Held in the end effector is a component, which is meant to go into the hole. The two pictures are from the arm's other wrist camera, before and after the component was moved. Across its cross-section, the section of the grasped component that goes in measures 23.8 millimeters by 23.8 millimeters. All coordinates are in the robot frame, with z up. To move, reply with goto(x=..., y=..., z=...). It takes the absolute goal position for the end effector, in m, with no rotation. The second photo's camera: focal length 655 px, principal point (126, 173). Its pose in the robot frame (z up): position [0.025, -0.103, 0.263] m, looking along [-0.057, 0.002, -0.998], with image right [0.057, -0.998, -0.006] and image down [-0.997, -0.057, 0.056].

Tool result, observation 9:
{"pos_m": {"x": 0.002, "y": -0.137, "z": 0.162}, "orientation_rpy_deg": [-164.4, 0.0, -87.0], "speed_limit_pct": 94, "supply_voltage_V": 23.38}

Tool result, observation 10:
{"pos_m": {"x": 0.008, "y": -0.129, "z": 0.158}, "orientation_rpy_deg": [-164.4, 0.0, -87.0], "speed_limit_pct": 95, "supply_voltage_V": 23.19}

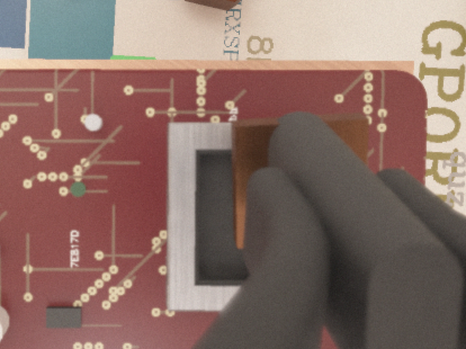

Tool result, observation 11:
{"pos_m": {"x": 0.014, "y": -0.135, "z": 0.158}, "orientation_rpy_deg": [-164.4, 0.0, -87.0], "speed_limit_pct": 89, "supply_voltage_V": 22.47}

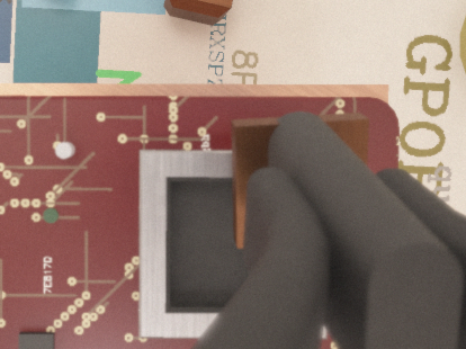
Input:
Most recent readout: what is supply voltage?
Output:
22.47 V
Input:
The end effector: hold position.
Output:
goto(x=0.014, y=-0.135, z=0.158)
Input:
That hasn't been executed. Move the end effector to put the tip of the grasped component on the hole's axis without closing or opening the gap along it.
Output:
goto(x=-0.002, y=-0.126, z=0.158)
